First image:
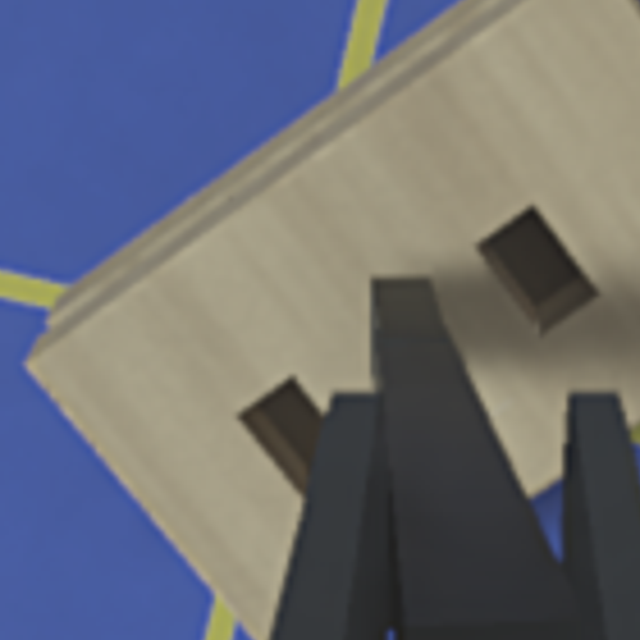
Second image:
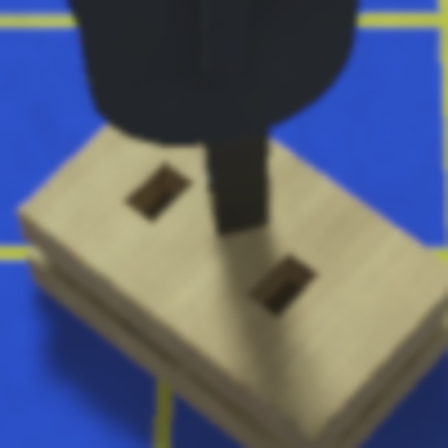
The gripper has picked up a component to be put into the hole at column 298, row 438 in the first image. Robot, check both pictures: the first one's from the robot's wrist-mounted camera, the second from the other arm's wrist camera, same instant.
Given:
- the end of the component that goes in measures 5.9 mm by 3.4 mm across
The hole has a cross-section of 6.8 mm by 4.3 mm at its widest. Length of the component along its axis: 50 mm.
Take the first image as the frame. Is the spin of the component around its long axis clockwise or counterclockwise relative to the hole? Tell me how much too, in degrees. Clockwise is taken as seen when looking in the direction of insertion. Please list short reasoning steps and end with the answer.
Across its leading end, its midline runs from (375, 319) to (422, 318)
Matched to the hole, that would run from (380, 332) to (417, 305)
So it's rolled about 36° clockwise
Answer: 36° clockwise

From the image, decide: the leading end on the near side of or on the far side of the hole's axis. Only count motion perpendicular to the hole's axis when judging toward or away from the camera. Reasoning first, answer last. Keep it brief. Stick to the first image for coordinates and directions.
The first image: leading end at (398, 318), hole at (298, 438)
The second image: leading end at (240, 220), hole at (158, 192)
Let g be the gap along the axis, d the offset away from the first image's camera, and s the offset to the right in the first image
s ≈ 5.5 mm
In the first image it looks -7.4 mm out along the axis: 0.33 g + 0.94 d - 0.06 s = -7.4
In the second image it looks -3.8 mm out along the axis: 0.53 g - 0.06 d - 0.85 s = -3.8
Solving: g = 0.8 mm, d = -7.8 mm
Answer: near side

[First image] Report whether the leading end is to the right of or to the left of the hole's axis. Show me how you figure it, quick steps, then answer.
Leading end at (398, 318), hole at (298, 438)
Gap along the axis ≈ 0.9 mm
Pushed straight in, it lands at (398, 314)
Its miss has a component of 94.7 px right
Scale that way ≈ 17.1 px/mm
Offset = 94.7 / 17.1 = 5.5 mm
Answer: right

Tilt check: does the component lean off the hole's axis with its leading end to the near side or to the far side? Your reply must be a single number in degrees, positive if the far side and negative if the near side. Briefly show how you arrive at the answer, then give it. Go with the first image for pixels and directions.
If it were straight, the component would be seen about 16° from end-on
It's seen about 19° from end-on
Its back end leans 19 - 16 = 3° to the far side, so its leading end points to the near side
Answer: -3

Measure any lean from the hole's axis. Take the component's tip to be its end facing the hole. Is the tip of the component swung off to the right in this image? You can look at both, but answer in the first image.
No.
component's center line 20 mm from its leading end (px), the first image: (428, 446)
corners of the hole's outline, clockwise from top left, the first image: (234, 415), (292, 374), (362, 461), (304, 501)
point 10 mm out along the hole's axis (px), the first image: (292, 498)
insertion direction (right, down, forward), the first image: [-0.04, -0.32, 0.95]
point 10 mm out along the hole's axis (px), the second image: (153, 140)
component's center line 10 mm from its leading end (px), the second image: (237, 175)
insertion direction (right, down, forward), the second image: [0.04, 0.47, 0.88]
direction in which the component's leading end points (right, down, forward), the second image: [0.07, 0.40, 0.91]
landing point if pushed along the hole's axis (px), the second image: (241, 224)
